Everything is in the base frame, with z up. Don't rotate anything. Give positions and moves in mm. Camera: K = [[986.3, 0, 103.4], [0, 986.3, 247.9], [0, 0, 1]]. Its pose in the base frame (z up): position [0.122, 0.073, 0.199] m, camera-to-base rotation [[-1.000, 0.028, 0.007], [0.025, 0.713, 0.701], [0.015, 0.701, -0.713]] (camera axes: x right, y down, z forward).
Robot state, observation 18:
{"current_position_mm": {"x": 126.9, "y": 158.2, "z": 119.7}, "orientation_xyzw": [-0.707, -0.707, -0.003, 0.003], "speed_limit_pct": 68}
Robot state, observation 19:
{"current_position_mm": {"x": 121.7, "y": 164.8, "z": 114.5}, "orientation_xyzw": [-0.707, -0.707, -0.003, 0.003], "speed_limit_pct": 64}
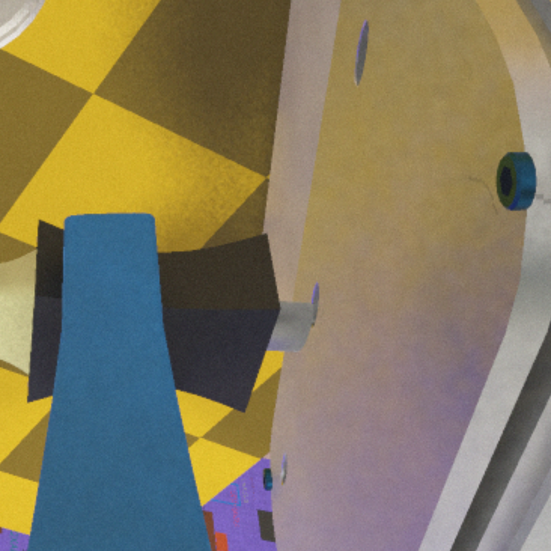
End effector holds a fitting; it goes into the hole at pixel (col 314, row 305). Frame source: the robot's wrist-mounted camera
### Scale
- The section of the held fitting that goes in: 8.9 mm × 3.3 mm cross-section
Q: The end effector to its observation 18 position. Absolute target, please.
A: {"x": 126.9, "y": 158.2, "z": 119.7}

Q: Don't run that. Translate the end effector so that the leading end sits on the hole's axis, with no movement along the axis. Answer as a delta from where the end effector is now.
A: {"x": 0.0, "y": 24.9, "z": -26.1}

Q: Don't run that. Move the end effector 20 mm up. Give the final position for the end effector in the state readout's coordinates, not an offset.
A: {"x": 121.7, "y": 164.8, "z": 134.5}
